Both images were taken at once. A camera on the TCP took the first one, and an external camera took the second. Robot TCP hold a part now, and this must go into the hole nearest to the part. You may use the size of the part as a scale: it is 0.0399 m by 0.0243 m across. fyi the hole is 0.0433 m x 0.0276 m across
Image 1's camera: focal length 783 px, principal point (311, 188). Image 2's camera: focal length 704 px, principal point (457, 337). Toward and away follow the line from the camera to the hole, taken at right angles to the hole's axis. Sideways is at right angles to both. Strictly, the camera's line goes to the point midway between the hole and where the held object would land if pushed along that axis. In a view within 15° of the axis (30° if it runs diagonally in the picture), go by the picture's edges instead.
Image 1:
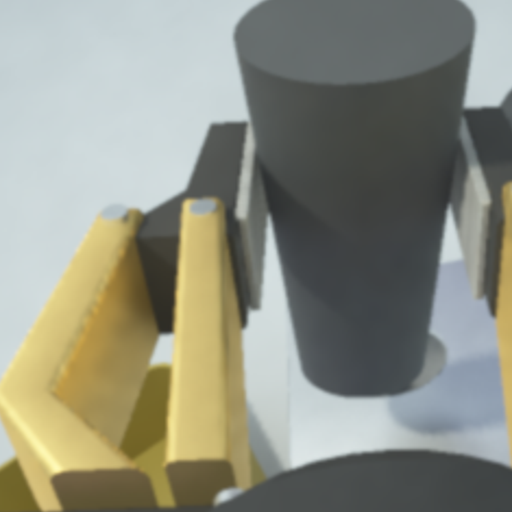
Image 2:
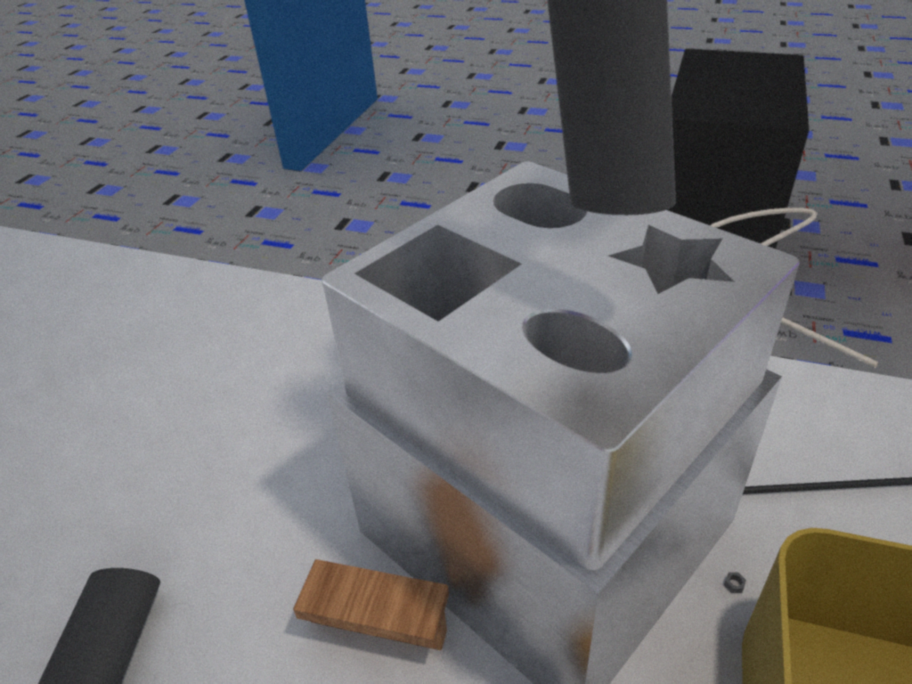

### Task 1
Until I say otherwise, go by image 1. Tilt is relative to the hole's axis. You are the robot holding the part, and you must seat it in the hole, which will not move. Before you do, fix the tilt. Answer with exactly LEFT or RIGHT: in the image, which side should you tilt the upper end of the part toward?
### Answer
LEFT
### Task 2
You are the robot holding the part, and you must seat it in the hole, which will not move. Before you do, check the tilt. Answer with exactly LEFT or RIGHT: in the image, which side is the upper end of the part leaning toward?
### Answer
RIGHT
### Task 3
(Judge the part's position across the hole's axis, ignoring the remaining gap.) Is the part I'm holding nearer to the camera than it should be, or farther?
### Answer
It's nearer than it should be.
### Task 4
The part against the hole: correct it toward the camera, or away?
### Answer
away
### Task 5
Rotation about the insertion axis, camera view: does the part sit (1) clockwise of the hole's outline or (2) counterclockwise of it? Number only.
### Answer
1
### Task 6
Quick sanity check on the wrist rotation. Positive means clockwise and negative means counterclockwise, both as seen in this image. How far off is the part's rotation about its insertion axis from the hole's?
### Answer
2°
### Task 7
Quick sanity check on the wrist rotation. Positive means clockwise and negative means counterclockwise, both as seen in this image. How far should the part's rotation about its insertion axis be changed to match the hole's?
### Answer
-2°
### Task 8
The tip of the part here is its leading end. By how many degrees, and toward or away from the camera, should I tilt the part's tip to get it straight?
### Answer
9 degrees, toward the camera.
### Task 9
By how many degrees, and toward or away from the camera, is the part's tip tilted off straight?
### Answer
9 degrees, away from the camera.
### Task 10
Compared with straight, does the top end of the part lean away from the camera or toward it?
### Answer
toward
